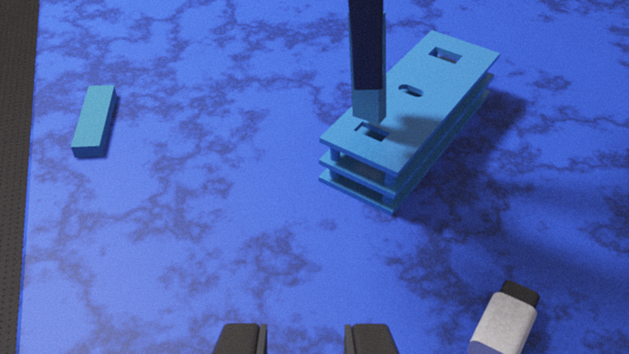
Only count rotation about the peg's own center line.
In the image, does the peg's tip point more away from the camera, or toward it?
away

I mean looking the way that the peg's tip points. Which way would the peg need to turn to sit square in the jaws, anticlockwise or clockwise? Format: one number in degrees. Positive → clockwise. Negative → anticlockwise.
-30

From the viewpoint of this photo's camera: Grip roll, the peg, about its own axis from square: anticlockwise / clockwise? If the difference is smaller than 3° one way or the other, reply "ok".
clockwise

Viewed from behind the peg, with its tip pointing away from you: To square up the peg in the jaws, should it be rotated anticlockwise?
yes
